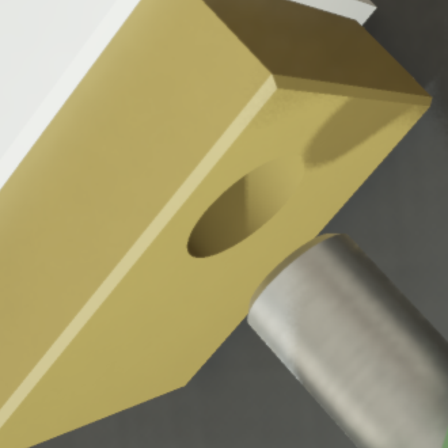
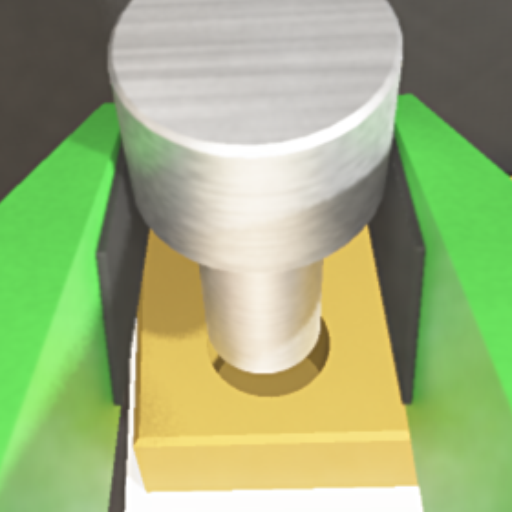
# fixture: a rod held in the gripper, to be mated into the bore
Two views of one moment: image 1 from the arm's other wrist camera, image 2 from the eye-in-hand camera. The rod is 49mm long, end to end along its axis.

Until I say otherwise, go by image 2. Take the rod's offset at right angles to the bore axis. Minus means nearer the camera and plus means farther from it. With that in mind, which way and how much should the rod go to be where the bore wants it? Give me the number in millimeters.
+4 mm

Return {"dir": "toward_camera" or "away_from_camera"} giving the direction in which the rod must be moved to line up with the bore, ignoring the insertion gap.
{"dir": "away_from_camera"}
